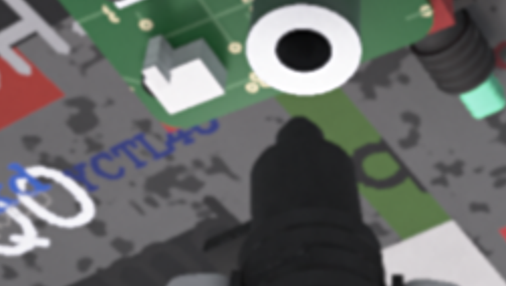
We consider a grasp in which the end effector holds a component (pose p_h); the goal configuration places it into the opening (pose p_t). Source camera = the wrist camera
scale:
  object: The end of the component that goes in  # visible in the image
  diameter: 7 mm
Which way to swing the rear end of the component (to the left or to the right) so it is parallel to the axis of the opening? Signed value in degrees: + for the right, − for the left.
-5
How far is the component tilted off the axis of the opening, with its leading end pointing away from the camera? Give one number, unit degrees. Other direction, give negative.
+6
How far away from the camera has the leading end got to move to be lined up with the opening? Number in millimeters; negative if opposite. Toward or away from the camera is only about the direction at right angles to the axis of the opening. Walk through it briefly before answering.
Leading end at (298, 125), opening at (303, 50)
Gap along the axis ≈ 11.0 mm
Pushed straight in, it lands at (301, 75)
Its miss has a component of 25.0 px further from the camera
Scale that way ≈ 5.22 px/mm
Offset = 25.0 / 5.22 = 4.8 mm
Final answer: -4.8
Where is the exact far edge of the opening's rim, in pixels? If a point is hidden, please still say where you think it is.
(302, 71)
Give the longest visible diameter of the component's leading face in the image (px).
25 px
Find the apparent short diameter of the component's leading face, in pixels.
20 px
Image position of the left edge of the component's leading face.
(286, 125)
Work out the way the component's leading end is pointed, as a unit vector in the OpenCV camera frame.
[-0.12, -0.55, 0.83]
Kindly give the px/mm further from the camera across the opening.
5.3
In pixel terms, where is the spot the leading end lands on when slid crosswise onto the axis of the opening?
(300, 100)
